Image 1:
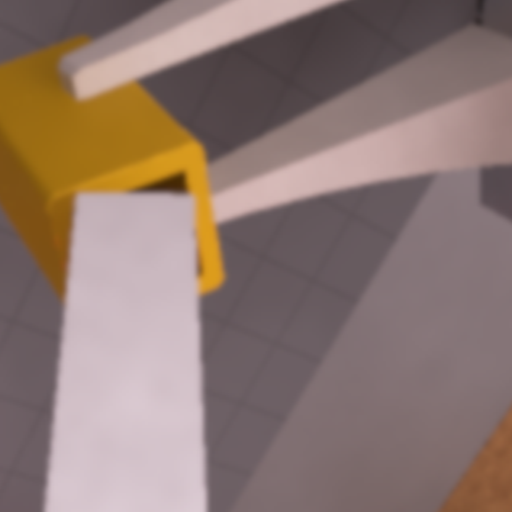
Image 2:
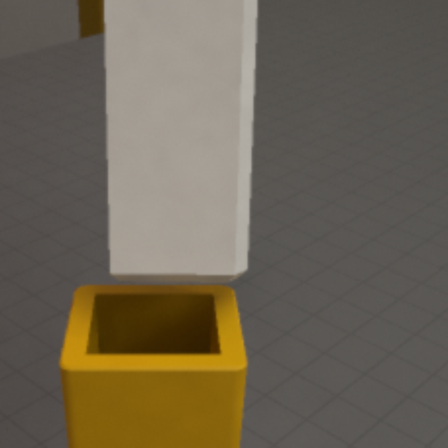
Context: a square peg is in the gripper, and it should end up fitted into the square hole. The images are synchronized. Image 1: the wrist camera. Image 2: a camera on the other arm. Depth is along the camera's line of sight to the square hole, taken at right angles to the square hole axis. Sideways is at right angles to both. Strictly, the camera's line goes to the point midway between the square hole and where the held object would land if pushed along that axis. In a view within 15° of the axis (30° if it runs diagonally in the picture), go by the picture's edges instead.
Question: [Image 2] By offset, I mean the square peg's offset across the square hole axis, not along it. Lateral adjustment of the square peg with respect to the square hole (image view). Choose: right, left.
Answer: Left
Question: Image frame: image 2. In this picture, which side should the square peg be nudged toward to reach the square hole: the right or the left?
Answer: It should be nudged toward the left.
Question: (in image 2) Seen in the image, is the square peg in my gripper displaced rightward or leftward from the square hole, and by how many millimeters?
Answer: Rightward, 5 mm
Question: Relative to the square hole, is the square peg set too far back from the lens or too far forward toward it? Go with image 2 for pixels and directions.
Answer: Too far back from the lens, 3 mm.
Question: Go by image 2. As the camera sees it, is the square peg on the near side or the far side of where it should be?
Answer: the far side
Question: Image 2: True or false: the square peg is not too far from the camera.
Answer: False
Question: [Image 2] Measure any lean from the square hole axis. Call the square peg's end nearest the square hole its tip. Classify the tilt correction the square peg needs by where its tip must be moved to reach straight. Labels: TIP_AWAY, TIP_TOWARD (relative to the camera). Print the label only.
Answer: TIP_AWAY
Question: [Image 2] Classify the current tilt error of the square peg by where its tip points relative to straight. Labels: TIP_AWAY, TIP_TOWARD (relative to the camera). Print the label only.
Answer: TIP_TOWARD
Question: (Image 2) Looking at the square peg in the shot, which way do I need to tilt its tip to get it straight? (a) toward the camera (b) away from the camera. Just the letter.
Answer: b
